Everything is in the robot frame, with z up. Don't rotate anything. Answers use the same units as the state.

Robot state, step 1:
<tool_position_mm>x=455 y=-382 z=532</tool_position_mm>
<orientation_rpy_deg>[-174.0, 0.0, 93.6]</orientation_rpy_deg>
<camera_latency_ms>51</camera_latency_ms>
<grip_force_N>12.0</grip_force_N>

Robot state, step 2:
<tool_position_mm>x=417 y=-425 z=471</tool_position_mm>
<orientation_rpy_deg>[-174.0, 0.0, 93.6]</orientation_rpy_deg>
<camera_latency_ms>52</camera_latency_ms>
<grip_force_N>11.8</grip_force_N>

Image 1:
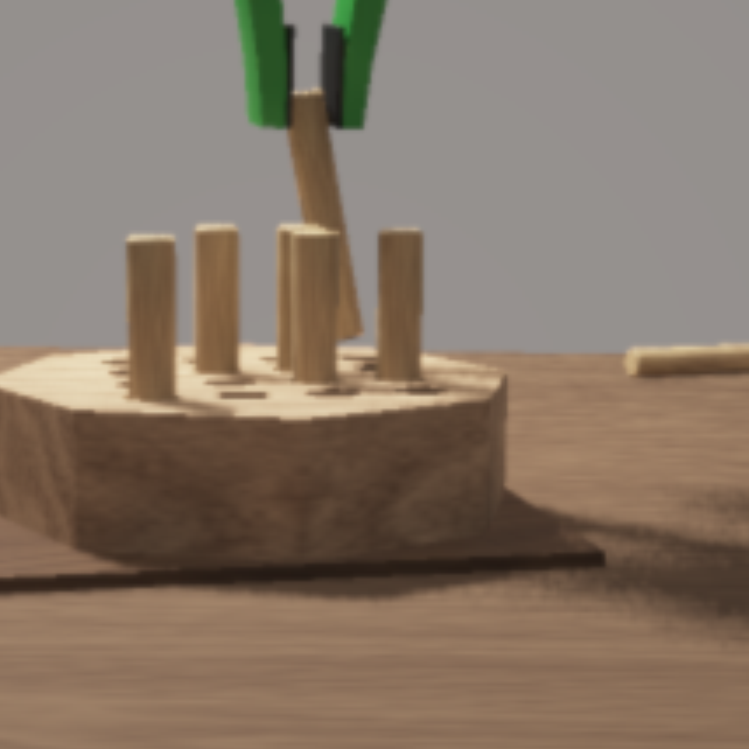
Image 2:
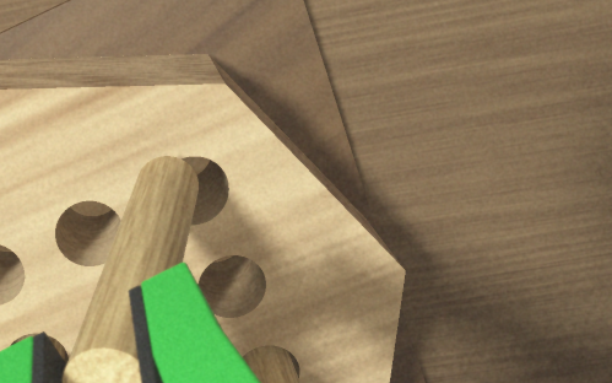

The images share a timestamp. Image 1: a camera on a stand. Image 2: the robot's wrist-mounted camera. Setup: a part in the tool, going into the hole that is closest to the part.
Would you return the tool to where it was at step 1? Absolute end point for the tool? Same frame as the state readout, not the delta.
x=455 y=-382 z=532
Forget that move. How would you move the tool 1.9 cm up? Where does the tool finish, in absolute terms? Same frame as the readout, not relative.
x=417 y=-425 z=490
